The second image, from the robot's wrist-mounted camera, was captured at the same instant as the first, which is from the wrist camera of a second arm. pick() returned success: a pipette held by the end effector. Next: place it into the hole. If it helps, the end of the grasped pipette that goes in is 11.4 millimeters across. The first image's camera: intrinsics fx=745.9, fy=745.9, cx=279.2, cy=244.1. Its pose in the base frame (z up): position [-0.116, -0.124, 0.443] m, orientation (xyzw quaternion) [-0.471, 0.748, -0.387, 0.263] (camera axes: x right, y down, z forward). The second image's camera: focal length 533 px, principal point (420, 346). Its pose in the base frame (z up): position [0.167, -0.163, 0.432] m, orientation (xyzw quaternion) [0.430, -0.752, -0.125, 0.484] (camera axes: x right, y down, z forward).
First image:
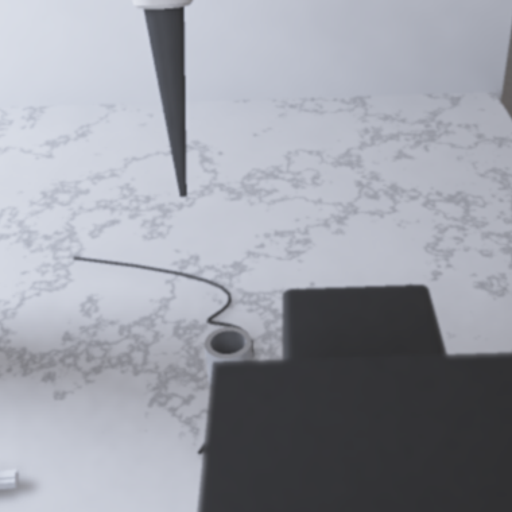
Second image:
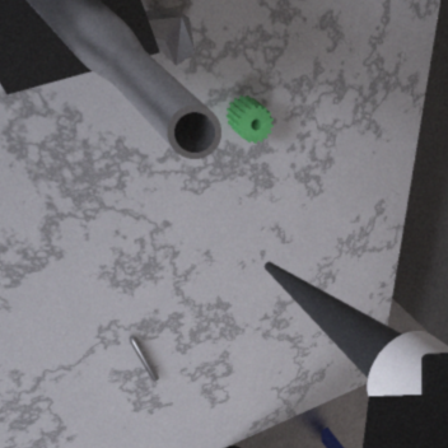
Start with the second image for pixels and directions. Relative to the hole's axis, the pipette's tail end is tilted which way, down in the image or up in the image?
Up
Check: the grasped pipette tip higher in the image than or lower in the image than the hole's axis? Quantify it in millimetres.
4.2 mm lower
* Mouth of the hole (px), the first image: (227, 342)
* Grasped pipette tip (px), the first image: (183, 196)
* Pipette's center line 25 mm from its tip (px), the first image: (174, 113)
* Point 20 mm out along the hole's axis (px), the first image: (223, 298)
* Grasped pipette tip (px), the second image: (268, 266)
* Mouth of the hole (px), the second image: (195, 132)
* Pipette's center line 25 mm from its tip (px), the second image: (319, 305)
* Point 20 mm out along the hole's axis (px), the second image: (223, 160)
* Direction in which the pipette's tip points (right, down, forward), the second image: [-0.63, -0.44, 0.64]
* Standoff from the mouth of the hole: 64.2 mm
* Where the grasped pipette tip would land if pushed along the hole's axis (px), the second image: (169, 155)
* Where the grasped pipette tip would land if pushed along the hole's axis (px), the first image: (202, 354)
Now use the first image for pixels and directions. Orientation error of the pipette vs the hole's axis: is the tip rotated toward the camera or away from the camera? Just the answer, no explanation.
Toward
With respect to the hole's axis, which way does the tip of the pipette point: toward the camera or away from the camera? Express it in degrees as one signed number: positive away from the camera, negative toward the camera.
-12
